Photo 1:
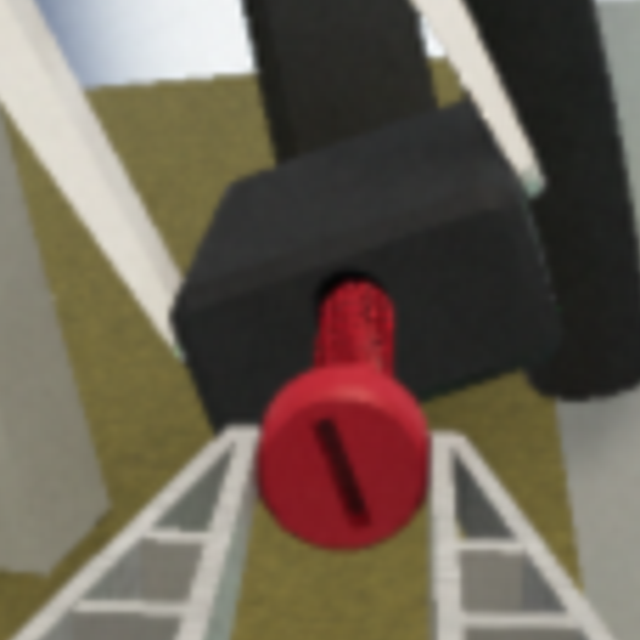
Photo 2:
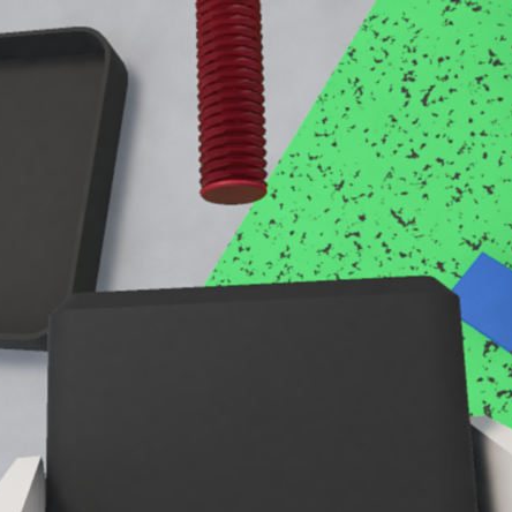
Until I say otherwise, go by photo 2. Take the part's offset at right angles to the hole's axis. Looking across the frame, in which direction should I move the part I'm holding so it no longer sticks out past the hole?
To the right.
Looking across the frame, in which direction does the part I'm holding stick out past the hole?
To the left.
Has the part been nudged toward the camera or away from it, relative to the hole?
Toward it
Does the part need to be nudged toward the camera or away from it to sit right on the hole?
Away from it
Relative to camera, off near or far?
Near
